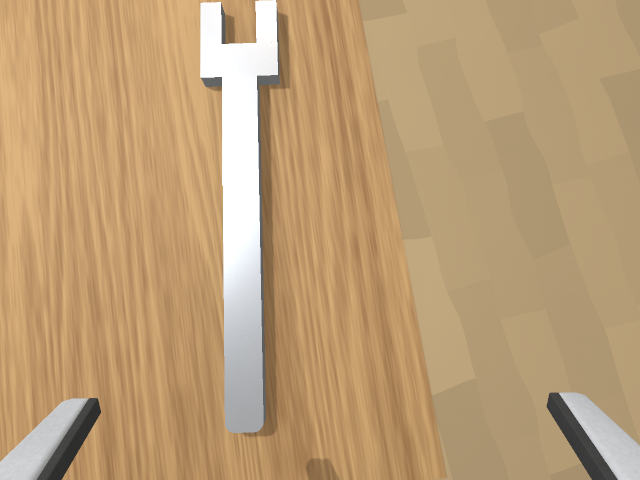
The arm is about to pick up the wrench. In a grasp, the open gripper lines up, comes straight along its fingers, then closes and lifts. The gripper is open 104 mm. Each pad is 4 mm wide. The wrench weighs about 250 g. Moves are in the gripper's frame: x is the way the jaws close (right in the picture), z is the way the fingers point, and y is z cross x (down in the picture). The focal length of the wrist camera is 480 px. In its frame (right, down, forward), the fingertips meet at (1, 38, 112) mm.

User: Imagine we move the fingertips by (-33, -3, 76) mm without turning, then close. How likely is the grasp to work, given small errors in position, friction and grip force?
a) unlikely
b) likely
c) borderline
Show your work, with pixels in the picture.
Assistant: Open fingertips: (97, 257) and (373, 254)
Their height above the table: 34 mm
Way in: clear.
Between the pads: nothing. They close 27 mm short of it.
Answer: a
